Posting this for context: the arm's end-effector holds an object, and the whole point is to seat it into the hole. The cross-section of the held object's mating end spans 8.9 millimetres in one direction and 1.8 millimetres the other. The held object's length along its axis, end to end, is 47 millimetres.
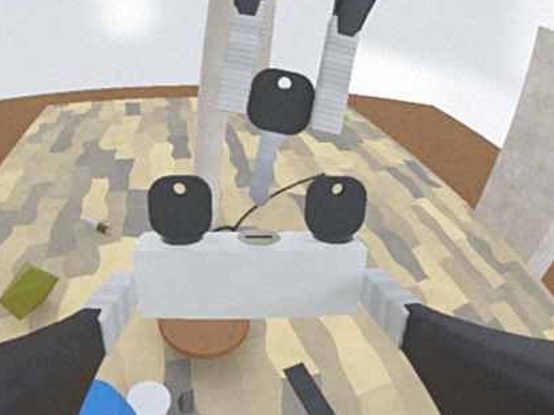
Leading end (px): [259, 205]
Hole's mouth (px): [258, 236]
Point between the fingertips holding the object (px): [277, 121]
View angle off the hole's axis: 68°
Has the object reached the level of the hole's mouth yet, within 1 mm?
No
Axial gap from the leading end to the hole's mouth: 9 mm
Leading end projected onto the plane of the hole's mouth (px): [258, 230]
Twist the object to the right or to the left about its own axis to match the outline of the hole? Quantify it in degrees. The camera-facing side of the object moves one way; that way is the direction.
7° right
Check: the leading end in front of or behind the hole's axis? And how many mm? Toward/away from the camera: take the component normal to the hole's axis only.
6 mm behind
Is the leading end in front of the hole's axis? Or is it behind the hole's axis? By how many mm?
6 mm behind
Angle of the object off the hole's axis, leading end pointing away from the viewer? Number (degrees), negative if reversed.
-2
